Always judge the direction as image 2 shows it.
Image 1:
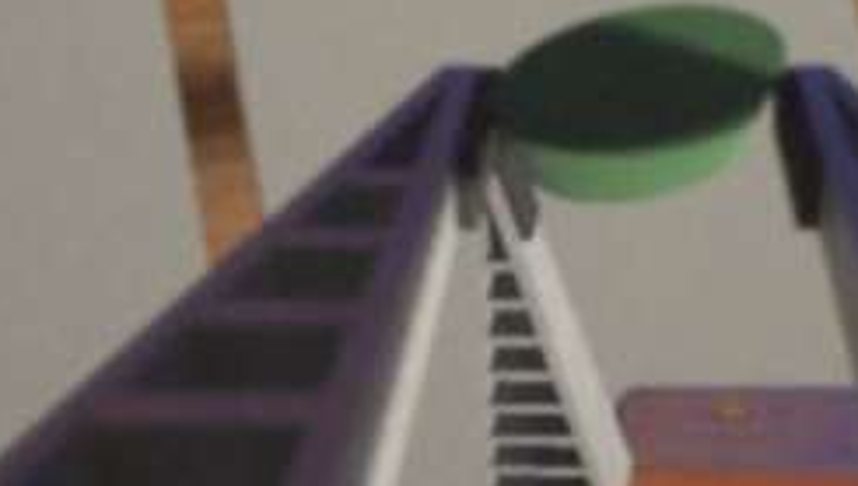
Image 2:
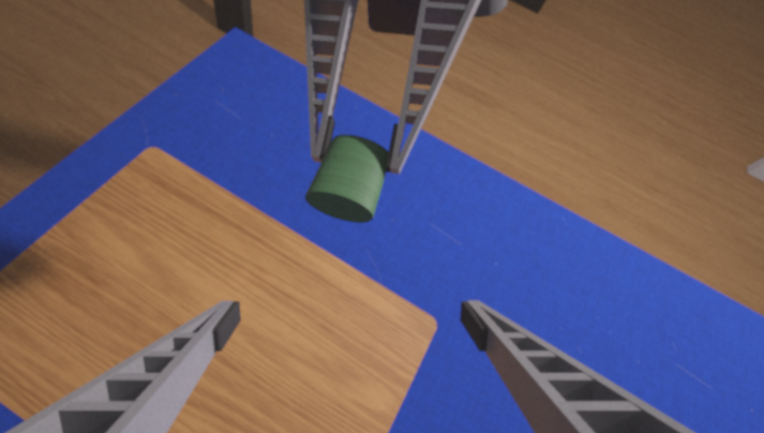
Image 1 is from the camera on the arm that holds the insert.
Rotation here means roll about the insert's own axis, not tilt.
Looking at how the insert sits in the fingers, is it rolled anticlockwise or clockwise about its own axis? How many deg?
Clockwise, 12°
